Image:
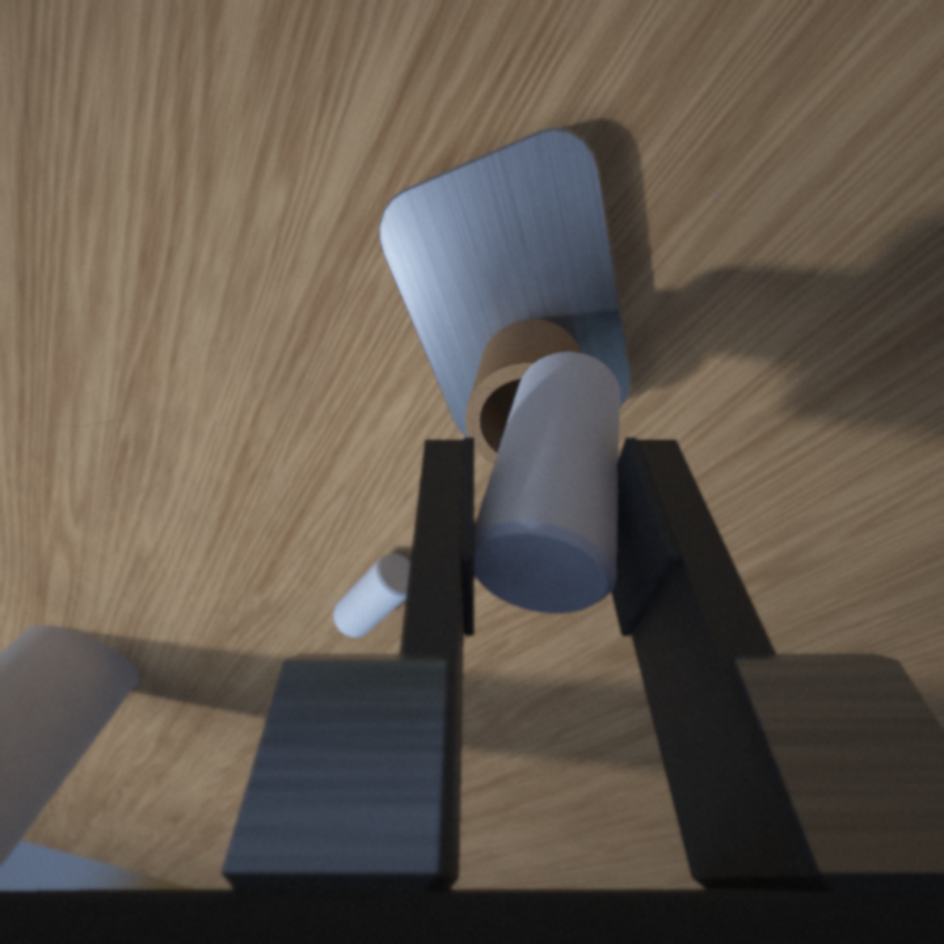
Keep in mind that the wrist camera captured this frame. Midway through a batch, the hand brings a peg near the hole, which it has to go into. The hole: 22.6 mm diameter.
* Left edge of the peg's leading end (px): [524, 393]
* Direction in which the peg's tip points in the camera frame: [0.24, -0.68, 0.70]
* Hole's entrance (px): [527, 423]
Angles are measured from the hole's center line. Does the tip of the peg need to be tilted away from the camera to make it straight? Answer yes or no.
yes
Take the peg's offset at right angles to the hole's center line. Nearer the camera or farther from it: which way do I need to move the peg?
Farther from it.
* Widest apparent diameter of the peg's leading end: 89 px
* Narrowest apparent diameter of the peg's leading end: 75 px
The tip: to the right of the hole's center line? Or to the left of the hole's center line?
Right
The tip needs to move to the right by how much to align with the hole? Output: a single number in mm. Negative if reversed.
-9
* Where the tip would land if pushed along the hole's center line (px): [567, 387]
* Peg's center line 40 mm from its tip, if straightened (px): [581, 524]
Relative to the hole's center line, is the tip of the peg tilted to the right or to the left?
Right
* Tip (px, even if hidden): [568, 394]
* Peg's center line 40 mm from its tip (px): [542, 544]
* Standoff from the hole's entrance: 3 mm
